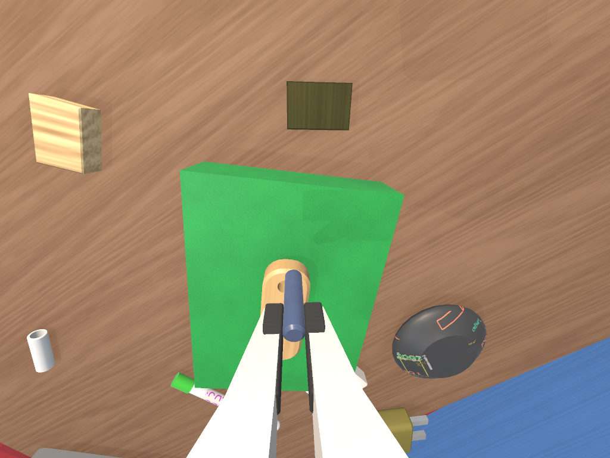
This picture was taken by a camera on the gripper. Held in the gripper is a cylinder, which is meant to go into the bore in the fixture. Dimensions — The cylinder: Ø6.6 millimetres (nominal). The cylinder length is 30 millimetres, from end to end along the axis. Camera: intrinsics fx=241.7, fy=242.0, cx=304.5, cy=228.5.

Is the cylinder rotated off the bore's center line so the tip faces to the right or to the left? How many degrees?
0°
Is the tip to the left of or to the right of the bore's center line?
right
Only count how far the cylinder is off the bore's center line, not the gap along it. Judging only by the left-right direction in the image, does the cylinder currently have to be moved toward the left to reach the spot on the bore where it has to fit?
Yes
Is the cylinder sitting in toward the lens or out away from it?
in
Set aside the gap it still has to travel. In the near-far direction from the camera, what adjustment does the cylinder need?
Move it farther from the camera.
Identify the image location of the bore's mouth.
[284, 286]
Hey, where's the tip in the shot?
[293, 275]
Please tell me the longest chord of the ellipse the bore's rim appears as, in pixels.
15 px
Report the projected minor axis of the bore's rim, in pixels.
12 px
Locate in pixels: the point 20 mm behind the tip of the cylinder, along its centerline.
[293, 310]
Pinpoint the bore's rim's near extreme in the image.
[284, 280]
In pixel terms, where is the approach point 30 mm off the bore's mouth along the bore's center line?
[282, 337]
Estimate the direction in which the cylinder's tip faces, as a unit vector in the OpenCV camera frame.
[-0.05, -0.38, 0.92]
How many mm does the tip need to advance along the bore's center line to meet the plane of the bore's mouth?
13.1 mm
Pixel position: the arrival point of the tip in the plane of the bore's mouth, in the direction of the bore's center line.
[293, 259]
